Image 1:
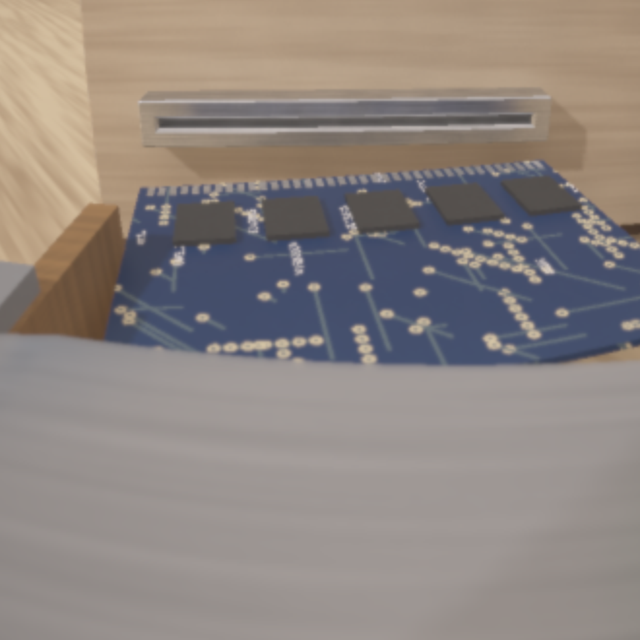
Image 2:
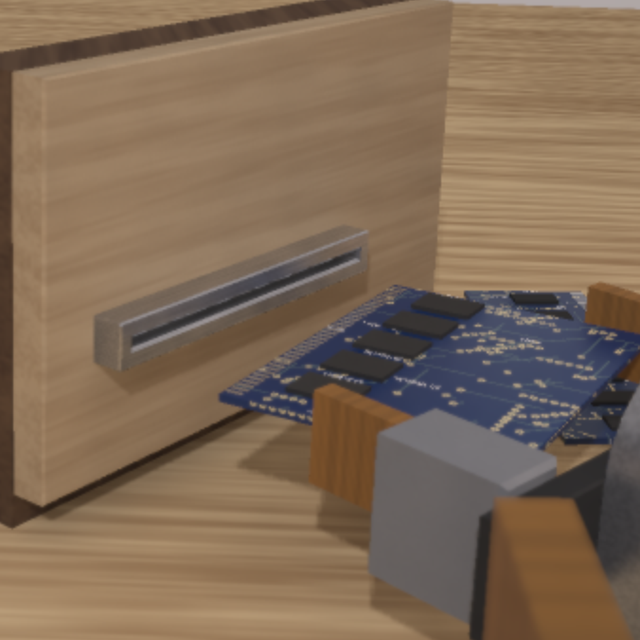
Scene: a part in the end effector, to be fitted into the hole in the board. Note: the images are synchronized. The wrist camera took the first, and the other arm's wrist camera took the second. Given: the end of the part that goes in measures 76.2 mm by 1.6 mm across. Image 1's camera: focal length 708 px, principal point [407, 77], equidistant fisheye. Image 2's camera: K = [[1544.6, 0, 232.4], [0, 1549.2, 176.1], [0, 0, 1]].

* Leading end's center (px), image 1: [350, 179]
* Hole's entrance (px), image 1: [346, 123]
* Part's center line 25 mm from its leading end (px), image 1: [378, 243]
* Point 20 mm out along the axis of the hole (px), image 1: [349, 161]
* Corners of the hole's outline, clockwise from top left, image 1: [162, 119], [527, 115], [526, 124], [163, 129]
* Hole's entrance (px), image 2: [256, 294]
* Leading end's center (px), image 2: [314, 337]
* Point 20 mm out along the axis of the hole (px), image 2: [334, 317]
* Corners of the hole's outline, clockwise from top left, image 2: [138, 336], [356, 251], [356, 260], [138, 346]
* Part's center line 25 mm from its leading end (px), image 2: [426, 362]
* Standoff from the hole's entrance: 15.1 mm
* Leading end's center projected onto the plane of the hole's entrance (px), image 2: [256, 319]
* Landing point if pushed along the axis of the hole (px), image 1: [347, 149]

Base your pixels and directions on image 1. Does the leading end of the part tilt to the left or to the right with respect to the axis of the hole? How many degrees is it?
Left, 8°

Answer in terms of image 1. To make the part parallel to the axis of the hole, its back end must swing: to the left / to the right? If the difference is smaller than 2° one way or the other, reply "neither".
Left

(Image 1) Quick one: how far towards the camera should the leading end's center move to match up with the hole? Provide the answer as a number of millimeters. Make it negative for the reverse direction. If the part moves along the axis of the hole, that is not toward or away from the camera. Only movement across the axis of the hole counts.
5.5
